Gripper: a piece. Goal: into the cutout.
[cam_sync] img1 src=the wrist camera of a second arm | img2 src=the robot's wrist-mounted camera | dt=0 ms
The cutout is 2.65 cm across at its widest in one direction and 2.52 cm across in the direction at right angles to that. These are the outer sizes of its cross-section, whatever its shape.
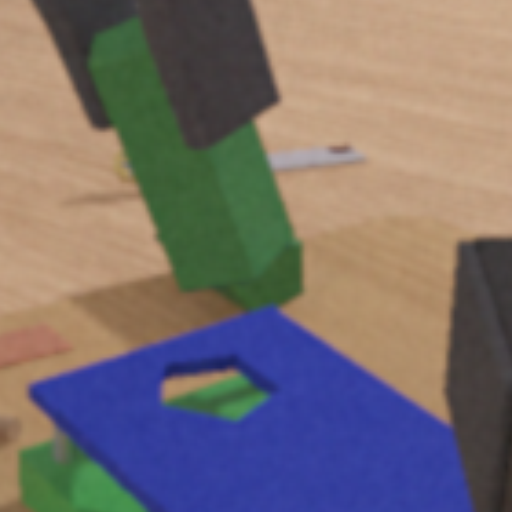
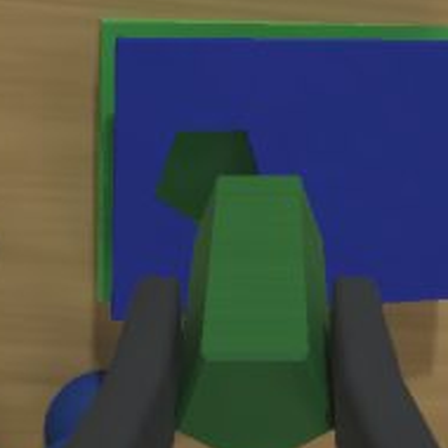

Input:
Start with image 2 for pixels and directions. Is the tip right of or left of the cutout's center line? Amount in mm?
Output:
4.5 mm right
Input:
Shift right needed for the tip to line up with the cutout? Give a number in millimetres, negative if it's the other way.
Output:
-4.5
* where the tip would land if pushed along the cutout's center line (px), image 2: (229,179)
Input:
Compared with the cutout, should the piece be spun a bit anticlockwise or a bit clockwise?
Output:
clockwise
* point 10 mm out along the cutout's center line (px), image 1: (217,345)
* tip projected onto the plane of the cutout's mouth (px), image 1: (226,396)
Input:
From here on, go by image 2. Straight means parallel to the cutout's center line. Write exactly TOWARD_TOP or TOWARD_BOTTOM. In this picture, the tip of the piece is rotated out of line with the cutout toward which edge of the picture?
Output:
TOWARD_TOP
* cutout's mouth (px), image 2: (210,178)
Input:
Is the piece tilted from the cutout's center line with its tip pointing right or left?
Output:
right
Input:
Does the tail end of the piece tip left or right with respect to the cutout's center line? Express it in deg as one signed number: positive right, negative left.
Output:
-12.4
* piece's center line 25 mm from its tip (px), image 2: (257,301)
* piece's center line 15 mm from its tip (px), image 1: (207,195)
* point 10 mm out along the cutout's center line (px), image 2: (217,189)
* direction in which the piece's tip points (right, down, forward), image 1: [0.30, 0.83, 0.48]
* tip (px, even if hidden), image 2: (258,219)
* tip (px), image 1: (232,260)
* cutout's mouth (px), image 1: (215,385)
